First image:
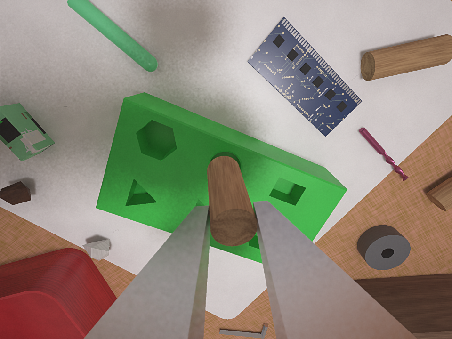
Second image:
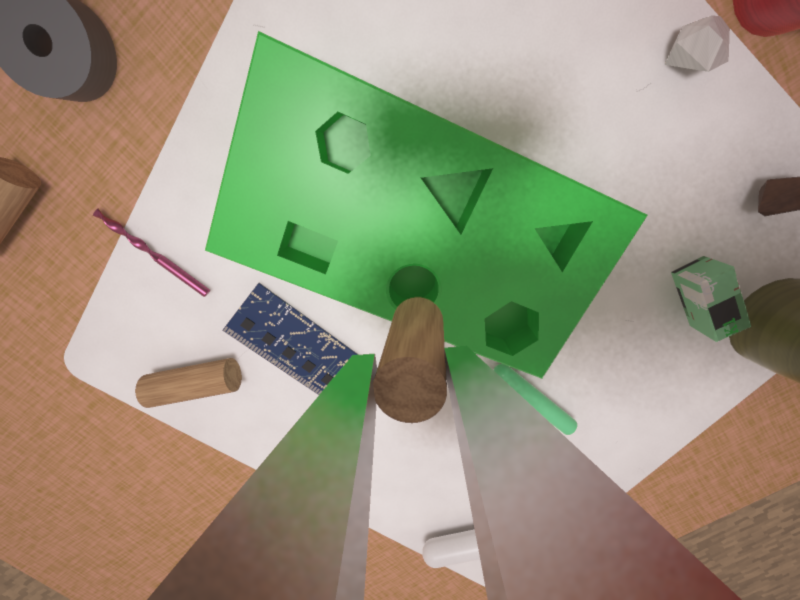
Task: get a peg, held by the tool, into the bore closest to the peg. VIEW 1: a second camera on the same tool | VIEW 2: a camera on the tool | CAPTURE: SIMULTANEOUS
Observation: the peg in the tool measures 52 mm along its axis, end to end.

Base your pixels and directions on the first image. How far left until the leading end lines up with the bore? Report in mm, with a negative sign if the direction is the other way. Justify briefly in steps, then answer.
Leading end at (223, 170), bore at (224, 167)
Gap along the axis ≈ 19.6 mm
Pushed straight in, it lands at (223, 159)
Its miss has a component of 1.5 px left
Scale that way ≈ 1.48 px/mm
Offset = 1.5 / 1.48 = 1.0 mm
=> -1.0
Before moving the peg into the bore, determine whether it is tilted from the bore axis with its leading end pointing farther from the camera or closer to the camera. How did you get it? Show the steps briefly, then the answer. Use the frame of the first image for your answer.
If it were straight, the peg would be seen about 22° from end-on
It's seen about 27° from end-on
Its rear end leans 27 - 22 = 5° farther from the camera, so its leading end points closer to the camera
=> Closer
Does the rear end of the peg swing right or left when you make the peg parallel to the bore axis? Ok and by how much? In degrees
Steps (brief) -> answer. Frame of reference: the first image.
Leading end at (223, 170)
50 mm back along its center line: (233, 225)
If it were straight, that would be at (223, 217)
The difference has a component of 10.7 px right
At about 2.42 px/mm, that's 10.7 / 2.42 = 4.4 mm
Its rear end leans asin(4.4 / 50) = 5° that way, so its leading end points left
=> 5 degrees left
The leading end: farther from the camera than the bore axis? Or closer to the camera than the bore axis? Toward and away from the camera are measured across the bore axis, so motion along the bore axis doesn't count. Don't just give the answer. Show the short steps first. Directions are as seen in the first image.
The first image: leading end at (223, 170), bore at (224, 167)
The second image: leading end at (418, 321), bore at (413, 290)
Let g be the gap along the axis, d the offset away from the first image's camera, and s the offset to the right in the first image
s ≈ -1.0 mm
In the first image it looks 2.0 mm out along the axis: 0.37 g + 0.93 d + 0.01 s = 2.0
In the second image it looks 12.1 mm out along the axis: 0.35 g - 0.93 d - 0.1 s = 12.1
Solving: g = 19.5 mm, d = -5.6 mm
=> Closer
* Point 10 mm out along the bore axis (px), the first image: (225, 173)
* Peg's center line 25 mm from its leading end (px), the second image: (414, 347)
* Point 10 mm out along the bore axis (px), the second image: (414, 299)
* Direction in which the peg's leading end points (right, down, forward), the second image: [0.08, -0.29, 0.95]
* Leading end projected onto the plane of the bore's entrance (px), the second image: (416, 302)
